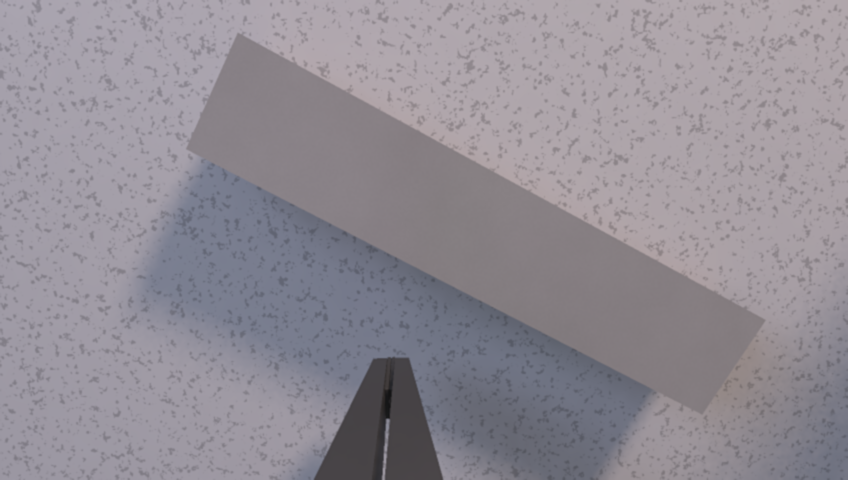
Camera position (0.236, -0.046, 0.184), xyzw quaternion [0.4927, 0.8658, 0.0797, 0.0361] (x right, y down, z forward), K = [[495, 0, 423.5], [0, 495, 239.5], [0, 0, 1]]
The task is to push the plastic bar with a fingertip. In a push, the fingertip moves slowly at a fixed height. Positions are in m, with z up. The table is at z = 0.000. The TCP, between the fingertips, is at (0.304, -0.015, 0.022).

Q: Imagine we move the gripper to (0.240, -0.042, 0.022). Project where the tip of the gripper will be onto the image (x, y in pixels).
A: (419, 172)

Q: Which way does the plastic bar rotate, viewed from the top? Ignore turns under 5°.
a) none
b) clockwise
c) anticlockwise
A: b
